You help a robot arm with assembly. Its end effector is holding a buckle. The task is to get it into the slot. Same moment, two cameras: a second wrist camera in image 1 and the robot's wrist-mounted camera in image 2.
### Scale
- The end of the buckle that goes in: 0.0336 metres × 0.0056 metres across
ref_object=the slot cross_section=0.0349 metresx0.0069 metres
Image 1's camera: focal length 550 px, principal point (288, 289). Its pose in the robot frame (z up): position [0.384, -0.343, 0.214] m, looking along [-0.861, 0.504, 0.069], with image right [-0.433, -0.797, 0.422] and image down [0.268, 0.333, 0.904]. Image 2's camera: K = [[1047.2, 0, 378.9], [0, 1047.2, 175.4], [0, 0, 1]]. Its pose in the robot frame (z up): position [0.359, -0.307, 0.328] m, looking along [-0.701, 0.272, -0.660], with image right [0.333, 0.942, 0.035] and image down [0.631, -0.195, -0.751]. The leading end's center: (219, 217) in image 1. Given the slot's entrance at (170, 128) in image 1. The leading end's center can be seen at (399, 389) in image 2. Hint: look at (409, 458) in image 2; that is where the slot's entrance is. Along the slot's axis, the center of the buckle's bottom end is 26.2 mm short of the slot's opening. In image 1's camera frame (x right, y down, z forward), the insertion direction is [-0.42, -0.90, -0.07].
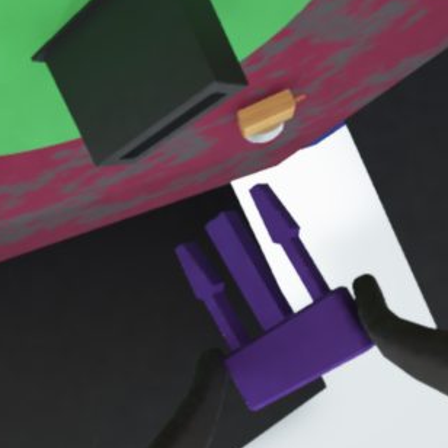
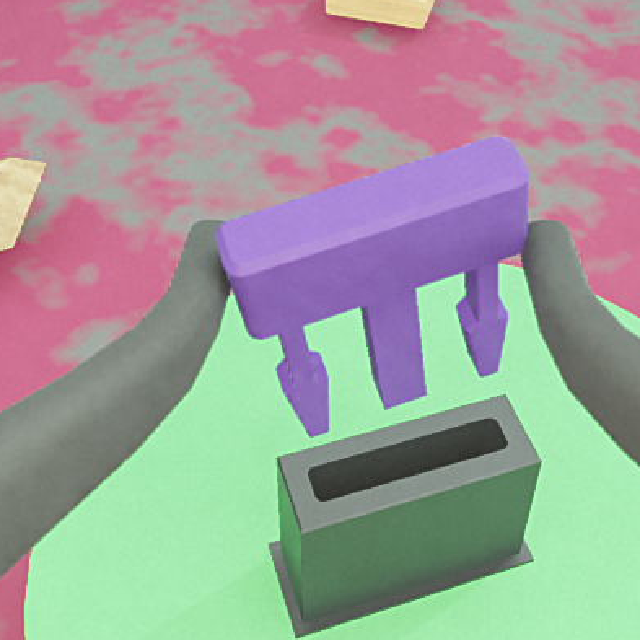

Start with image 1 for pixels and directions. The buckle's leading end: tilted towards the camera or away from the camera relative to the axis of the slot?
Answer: away

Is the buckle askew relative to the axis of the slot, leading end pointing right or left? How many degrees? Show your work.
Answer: Leading end at (219, 217)
30 mm back along its center line: (280, 322)
If it were straight, that would be at (271, 326)
The difference has a component of 9.7 px right
At about 4.07 px/mm, that's 9.7 / 4.07 = 2.4 mm
Its tail end leans asin(2.4 / 30) = 5° that way, so its leading end points left
Answer: left, 5 degrees

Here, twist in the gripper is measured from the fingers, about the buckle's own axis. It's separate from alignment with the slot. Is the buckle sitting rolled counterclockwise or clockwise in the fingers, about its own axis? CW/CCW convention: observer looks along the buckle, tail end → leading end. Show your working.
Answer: Across its leading end, its midline runs from (180, 249) to (262, 182)
Square in the fingers, that would run from (170, 249) to (270, 184)
So it's rolled about 19° counterclockwise
Answer: counterclockwise

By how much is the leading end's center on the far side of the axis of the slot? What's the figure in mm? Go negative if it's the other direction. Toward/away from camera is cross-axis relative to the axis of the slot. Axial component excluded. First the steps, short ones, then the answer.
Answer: Image 1: leading end at (219, 217), slot at (170, 128)
Image 2: leading end at (399, 389), slot at (409, 458)
Let g be the gap along the axis, d the offset away from image 1's camera, and s the offset to the right in image 1
s ≈ 1.5 mm
In image 1 it looks 23.6 mm out along the axis: 0.96 g + 0.27 d = 23.6
In image 2 it looks 9.8 mm out along the axis: 0.56 g + 0.82 d + 0.12 s = 9.8
Solving: g = 26.3 mm, d = -6.3 mm
Answer: -6.3

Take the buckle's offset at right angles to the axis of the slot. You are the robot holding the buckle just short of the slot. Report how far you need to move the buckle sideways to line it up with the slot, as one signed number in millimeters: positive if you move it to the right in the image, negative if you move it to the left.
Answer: -1.5 mm

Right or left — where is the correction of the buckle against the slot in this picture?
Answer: Left
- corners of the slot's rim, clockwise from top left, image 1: (117, 160), (213, 92), (228, 93), (134, 158)
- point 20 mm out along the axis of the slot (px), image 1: (204, 200)
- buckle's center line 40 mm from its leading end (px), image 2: (376, 226)
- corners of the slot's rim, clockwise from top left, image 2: (305, 469), (494, 415), (510, 447), (317, 503)
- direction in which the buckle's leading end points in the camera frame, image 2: [0.08, 0.65, 0.76]
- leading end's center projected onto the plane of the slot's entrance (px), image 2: (392, 485)
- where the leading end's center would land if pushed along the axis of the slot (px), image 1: (173, 119)
